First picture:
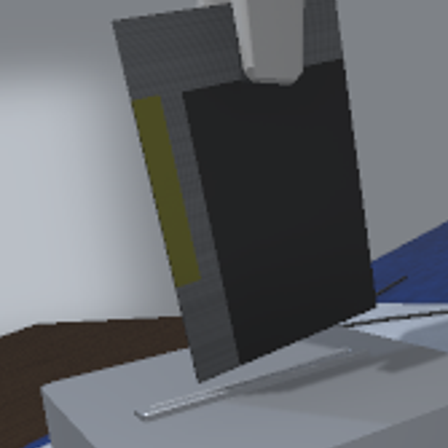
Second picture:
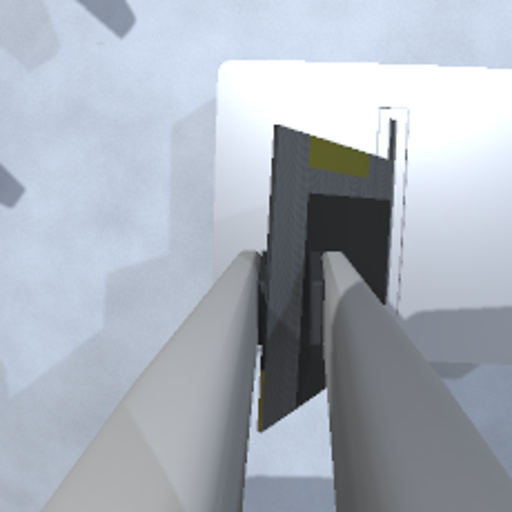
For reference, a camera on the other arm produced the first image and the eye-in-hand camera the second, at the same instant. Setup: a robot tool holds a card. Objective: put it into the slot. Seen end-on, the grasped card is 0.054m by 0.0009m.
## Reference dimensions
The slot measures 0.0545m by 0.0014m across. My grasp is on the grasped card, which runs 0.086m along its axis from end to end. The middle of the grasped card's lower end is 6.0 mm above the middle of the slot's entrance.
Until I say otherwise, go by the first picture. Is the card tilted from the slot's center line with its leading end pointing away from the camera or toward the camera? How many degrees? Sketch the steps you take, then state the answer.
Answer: If it were straight, the card would be seen about 77° from end-on
It's seen about 63° from end-on
Its rear end leans 77 - 63 = 14° toward the camera, so its leading end points away from the camera
Final answer: 14 degrees away
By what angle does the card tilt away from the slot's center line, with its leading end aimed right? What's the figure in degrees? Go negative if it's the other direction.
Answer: 2
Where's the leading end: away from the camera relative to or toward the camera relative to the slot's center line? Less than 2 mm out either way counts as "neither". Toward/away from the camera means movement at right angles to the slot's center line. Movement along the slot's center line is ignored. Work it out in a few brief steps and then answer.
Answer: Leading end at (293, 342), slot at (259, 376)
Gap along the axis ≈ 6.0 mm
Pushed straight in, it lands at (296, 365)
Its miss has a component of 4.6 px away from the camera
Scale that way ≈ 1.02 px/mm
Offset = 4.6 / 1.02 = 4.5 mm
Final answer: Away
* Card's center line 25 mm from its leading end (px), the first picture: (277, 255)
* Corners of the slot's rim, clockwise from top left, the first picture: (156, 404), (345, 350), (348, 351), (158, 406)
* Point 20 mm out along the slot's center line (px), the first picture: (247, 299)
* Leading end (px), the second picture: (386, 255)
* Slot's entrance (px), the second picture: (388, 214)
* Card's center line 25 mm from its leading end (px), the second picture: (362, 260)
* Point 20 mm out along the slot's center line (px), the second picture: (385, 225)
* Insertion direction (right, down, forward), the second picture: [0.17, -0.07, 0.98]
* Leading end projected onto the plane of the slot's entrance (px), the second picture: (387, 251)
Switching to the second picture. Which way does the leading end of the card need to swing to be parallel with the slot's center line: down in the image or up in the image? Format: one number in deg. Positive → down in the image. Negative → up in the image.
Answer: -8
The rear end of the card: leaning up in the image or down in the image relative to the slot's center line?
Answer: Up
